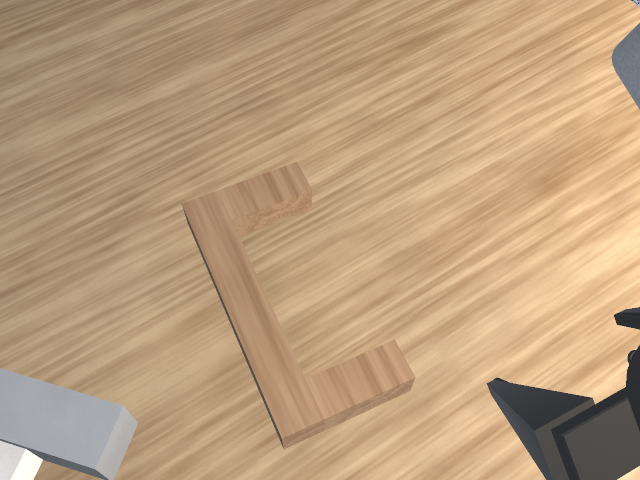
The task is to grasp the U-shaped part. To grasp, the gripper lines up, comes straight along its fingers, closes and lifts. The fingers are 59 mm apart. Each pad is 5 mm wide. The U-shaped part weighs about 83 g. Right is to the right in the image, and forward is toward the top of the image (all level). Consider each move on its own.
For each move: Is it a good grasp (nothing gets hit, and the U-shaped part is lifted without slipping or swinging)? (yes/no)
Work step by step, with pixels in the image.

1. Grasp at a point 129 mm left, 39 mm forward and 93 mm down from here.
Open fingertips: (215, 368) and (311, 323)
Their height above the table: 9 mm
Way in: clear.
The fingers overlap it by 19 mm from their tips.
Width at the pads: 23 mm
Once gripped, the pads press on it head-on.
Weight: about 83 g
Center of mass: (273, 300)
The pads can hold that.
Answer: yes

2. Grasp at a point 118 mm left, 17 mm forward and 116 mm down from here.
Open fingertips: (237, 419) and (330, 373)
Their height above the table: -14 mm
Way in: a finger hits the U-shaped part at (359, 394).
Answer: no

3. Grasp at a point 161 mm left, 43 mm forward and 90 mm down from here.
Open fingertips: (156, 359) and (254, 314)
Their height above the table: 12 mm
Way in: a finger hits the U-shaped part at (263, 319).
Answer: no
